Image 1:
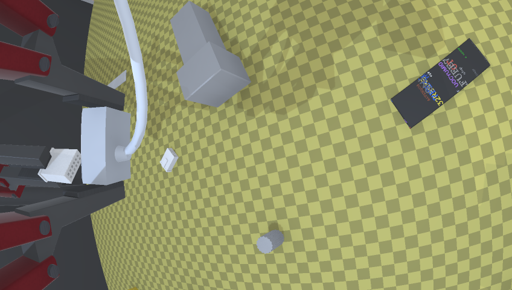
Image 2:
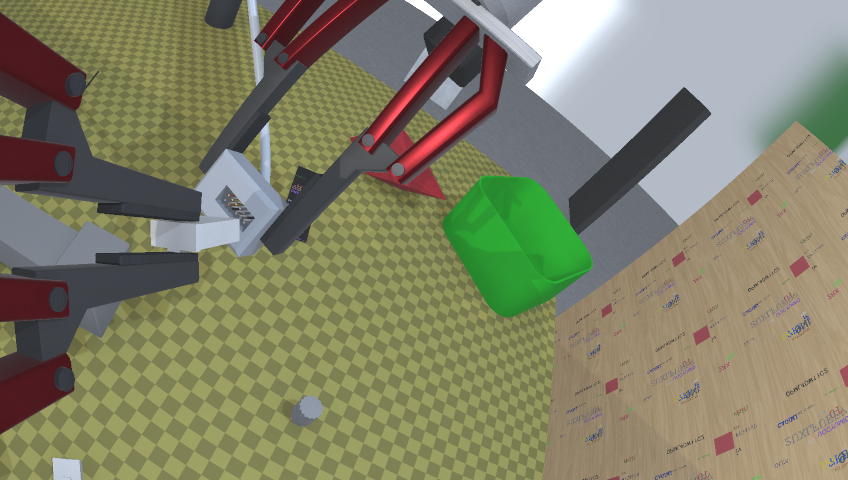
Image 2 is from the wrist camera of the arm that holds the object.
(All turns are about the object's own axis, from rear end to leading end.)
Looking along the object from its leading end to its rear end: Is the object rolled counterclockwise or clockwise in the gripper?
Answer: Counterclockwise
